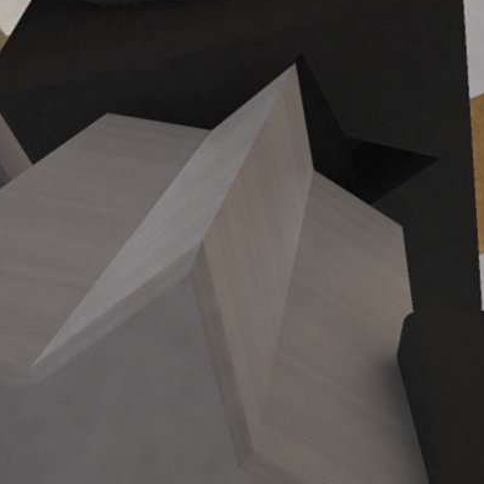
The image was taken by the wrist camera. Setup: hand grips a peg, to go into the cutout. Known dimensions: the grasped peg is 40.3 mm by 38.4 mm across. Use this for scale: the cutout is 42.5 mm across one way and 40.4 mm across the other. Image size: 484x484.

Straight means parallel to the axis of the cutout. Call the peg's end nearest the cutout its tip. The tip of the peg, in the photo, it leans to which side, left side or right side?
right
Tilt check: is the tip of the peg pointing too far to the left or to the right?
right
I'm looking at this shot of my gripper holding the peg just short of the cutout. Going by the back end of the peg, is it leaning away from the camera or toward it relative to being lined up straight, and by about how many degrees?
Toward the camera, 20°
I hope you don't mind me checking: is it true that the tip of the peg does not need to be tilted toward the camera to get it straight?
No
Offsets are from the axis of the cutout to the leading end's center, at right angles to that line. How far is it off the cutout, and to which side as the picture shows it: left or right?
6.4 mm to the left
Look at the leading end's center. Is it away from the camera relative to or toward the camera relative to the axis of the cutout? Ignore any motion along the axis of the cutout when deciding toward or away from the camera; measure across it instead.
toward
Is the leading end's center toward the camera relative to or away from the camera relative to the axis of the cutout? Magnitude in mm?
toward, 3.3 mm
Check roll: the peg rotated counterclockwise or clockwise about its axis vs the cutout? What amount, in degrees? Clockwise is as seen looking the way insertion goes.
clockwise, 15 degrees
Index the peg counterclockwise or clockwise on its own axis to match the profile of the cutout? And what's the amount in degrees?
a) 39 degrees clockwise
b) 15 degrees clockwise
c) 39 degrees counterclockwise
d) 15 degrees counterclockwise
d
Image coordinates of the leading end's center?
[240, 211]
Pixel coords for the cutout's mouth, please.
[286, 188]
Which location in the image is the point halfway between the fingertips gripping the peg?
[184, 361]
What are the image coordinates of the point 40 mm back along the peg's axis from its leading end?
[149, 415]
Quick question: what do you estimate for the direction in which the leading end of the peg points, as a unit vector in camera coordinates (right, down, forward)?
[0.12, -0.36, 0.92]
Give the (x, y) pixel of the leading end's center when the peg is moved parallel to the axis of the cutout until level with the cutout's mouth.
[241, 170]
